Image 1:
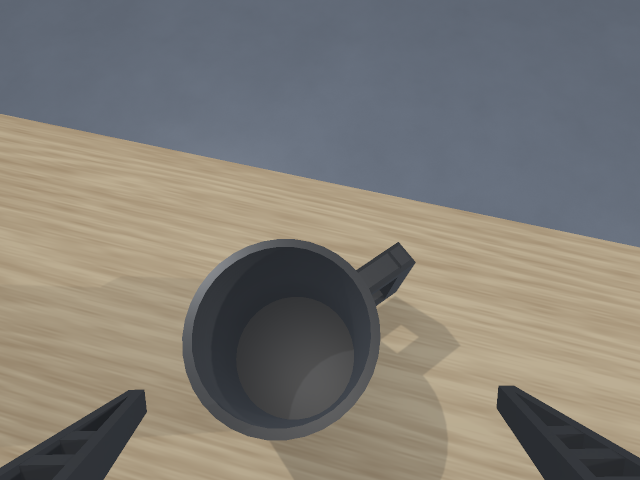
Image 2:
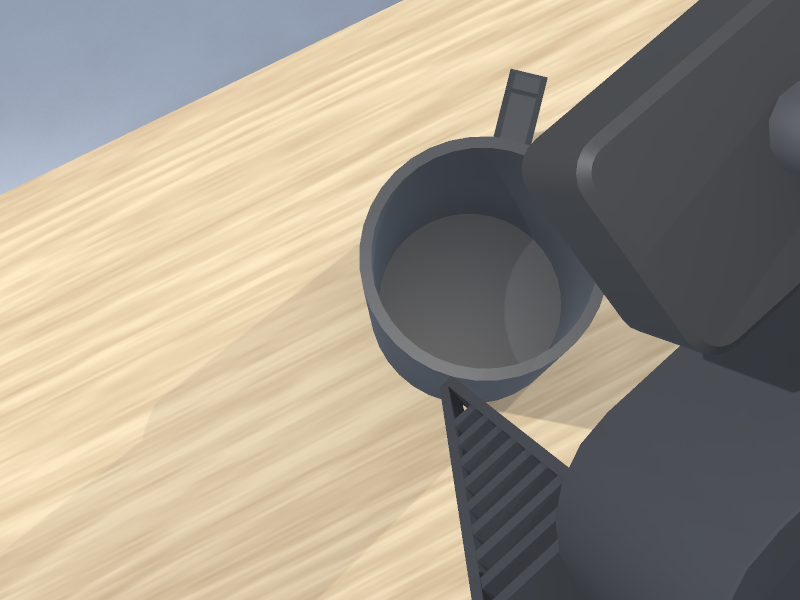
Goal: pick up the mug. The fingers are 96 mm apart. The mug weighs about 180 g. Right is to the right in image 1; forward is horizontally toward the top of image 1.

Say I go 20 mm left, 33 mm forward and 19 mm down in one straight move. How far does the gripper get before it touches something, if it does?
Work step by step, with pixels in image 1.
Path of the gripper's tip: (321, 398) to (266, 298)
Height above the table: 110 mm to 90 mm
Nothing is in the way.
Answer: All the way
